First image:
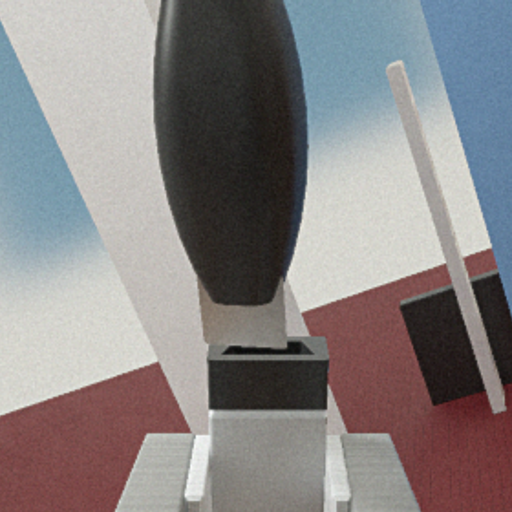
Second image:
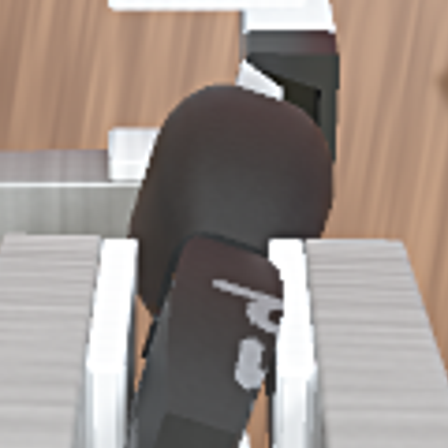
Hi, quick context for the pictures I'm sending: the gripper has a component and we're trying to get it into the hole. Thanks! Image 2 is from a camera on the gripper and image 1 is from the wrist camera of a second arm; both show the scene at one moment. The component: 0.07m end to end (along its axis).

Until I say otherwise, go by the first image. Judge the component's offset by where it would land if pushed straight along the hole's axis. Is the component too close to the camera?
Yes.
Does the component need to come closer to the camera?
No.
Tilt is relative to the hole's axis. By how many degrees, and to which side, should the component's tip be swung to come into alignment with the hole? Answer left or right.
4 degrees, left
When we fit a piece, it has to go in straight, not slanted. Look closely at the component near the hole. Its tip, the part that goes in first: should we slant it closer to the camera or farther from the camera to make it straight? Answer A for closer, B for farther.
A
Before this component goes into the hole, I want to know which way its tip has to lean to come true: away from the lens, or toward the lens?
Toward the lens
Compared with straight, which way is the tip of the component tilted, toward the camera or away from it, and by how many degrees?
Away from the camera, 4°
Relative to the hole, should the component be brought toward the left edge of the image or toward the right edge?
It should be brought toward the right edge.
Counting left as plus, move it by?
-2.2 mm
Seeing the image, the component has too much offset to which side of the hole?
The left
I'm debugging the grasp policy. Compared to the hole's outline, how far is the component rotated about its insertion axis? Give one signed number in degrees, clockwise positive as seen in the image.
16°
